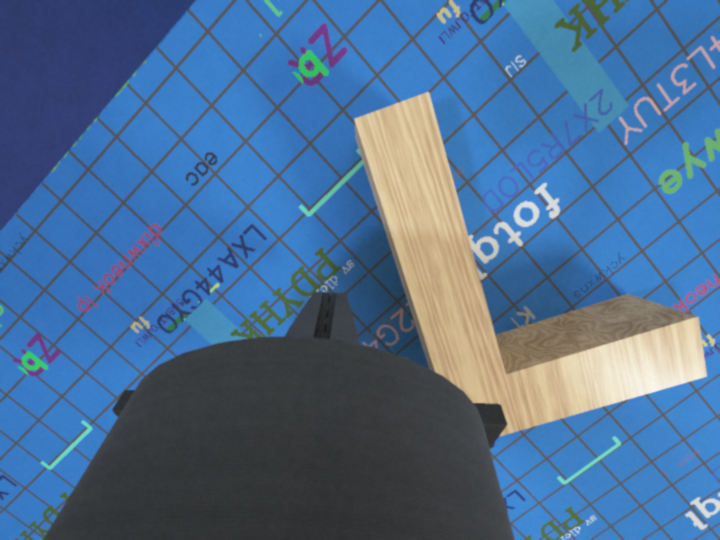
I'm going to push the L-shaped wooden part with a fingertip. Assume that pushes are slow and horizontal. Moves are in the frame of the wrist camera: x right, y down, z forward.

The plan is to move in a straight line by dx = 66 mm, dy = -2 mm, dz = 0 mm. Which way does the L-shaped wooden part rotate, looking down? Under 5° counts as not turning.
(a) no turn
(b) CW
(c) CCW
b
